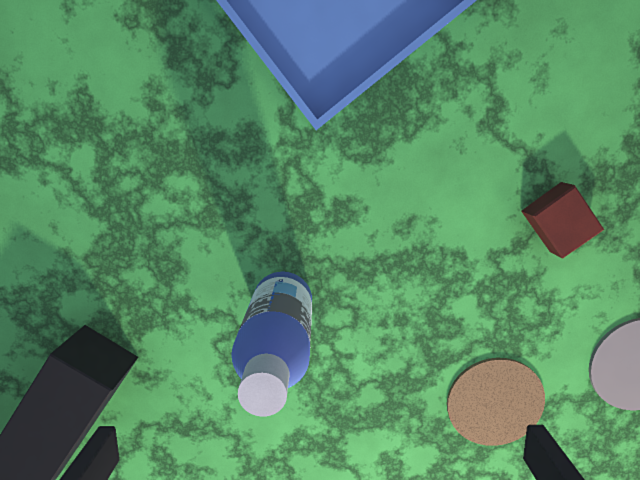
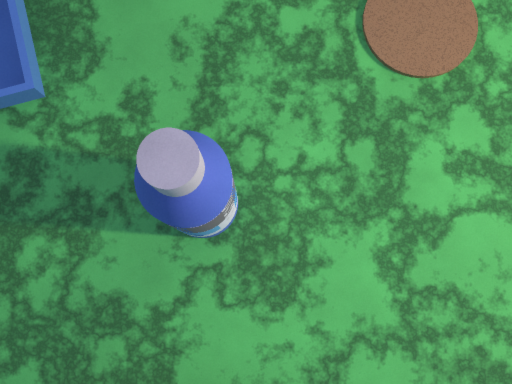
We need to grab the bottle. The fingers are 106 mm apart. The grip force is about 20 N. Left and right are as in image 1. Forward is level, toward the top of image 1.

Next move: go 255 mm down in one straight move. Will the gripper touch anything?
No
